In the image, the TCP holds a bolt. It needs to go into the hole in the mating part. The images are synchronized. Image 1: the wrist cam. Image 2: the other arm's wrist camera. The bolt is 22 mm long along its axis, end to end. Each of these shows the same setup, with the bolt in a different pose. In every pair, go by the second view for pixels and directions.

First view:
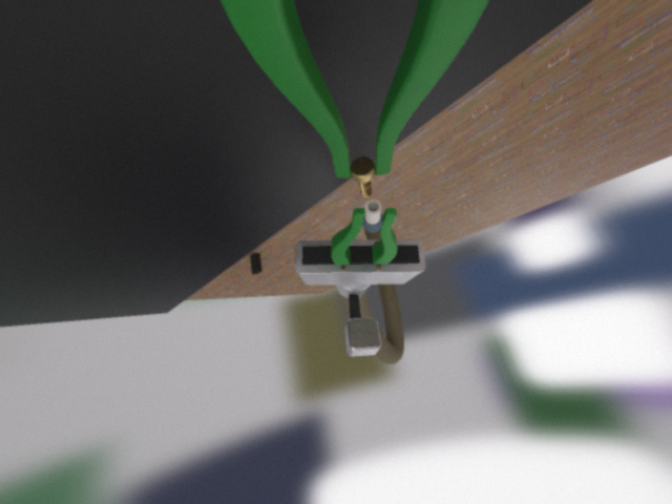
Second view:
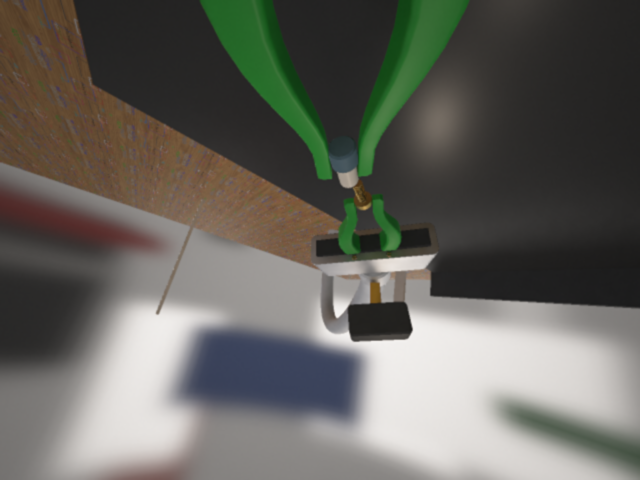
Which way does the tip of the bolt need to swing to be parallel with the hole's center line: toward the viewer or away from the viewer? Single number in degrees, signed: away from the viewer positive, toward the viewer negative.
-1
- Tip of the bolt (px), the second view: (357, 183)
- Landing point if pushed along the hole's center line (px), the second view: (355, 173)
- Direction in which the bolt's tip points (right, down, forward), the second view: [-0.31, -0.32, -0.89]

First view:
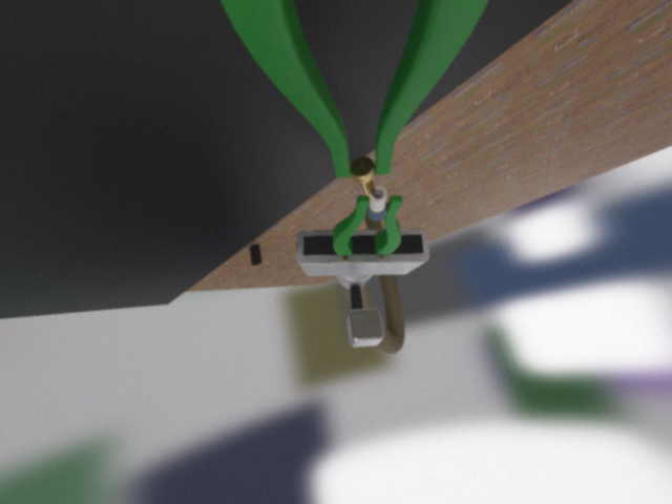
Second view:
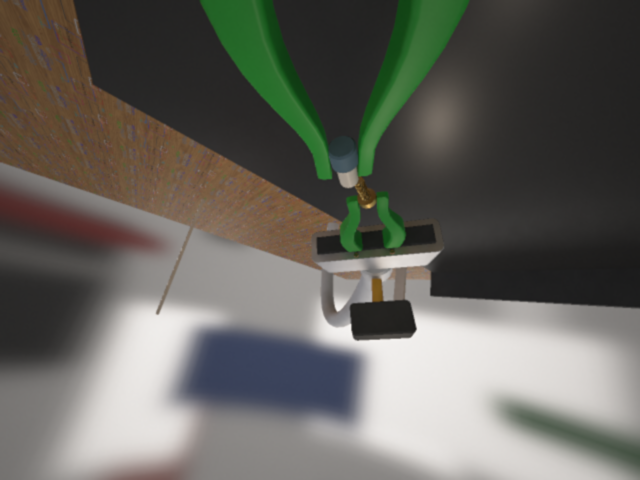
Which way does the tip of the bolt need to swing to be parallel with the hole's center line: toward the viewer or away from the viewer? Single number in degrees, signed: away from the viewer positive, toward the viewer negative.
-2
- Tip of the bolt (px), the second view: (357, 180)
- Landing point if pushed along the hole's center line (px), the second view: (357, 177)
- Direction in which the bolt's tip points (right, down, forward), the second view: [-0.40, -0.31, -0.86]
